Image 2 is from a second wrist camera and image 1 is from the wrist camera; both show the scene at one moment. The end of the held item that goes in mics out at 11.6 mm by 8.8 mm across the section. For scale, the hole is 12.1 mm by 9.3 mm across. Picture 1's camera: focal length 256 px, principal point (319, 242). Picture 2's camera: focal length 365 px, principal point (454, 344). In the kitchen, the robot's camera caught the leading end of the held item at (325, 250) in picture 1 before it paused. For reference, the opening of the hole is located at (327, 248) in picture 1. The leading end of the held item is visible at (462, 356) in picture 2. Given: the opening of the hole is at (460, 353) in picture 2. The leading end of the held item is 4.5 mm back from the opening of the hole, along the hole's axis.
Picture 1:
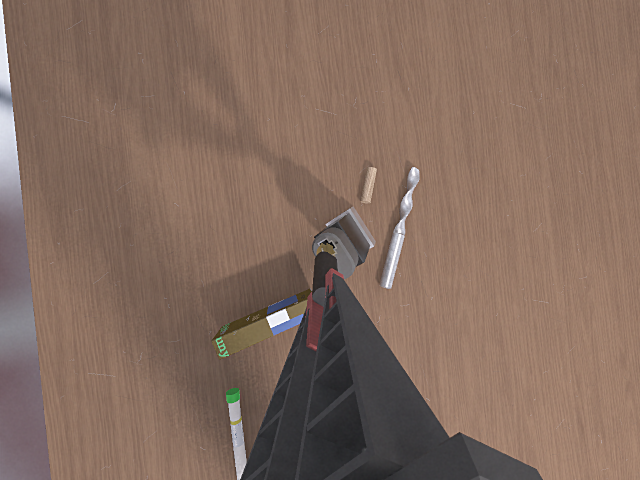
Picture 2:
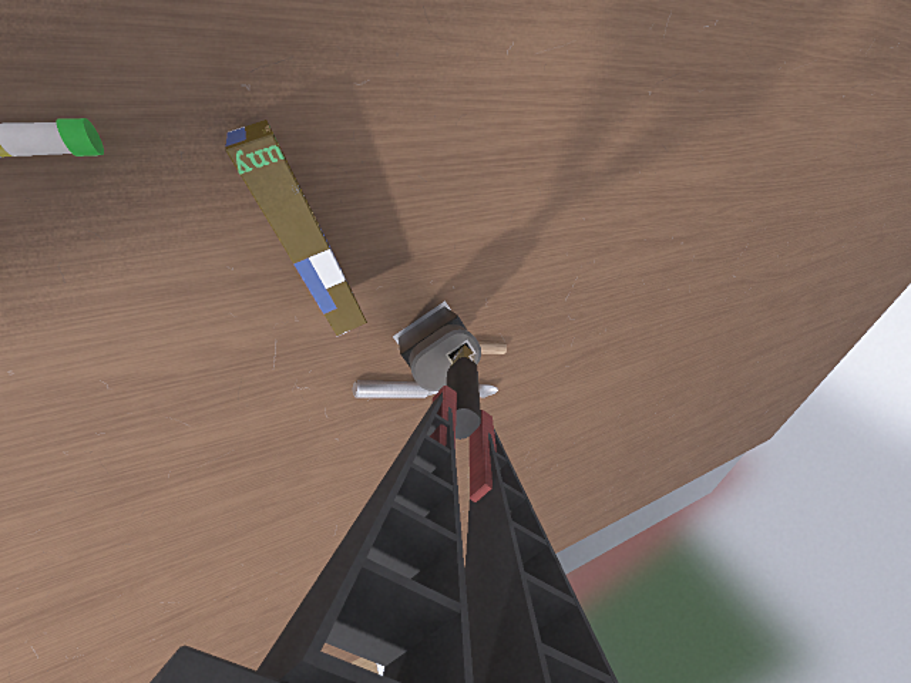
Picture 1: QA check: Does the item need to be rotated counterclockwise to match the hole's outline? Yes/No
No
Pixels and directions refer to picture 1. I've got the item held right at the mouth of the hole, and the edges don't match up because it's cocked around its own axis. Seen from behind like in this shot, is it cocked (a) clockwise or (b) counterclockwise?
b
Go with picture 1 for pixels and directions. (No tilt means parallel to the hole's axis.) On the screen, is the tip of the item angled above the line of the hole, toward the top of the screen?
Yes
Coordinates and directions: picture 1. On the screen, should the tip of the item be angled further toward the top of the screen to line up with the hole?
No
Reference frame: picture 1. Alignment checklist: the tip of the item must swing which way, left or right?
right
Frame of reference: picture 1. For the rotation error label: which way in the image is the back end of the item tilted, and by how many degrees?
Right, 14°
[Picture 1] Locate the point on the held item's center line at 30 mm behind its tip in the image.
(325, 272)
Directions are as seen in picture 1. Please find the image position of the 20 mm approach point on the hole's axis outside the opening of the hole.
(320, 256)
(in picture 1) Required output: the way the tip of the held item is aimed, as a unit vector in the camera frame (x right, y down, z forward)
[0.02, -0.44, 0.90]
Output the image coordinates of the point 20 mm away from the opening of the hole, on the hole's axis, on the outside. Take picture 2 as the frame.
(468, 363)
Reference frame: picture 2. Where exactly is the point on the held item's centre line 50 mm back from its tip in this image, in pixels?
(461, 414)
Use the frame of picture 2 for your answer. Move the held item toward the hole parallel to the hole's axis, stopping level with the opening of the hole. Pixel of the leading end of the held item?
(460, 354)
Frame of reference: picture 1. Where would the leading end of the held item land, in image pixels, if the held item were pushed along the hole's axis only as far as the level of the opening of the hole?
(327, 248)
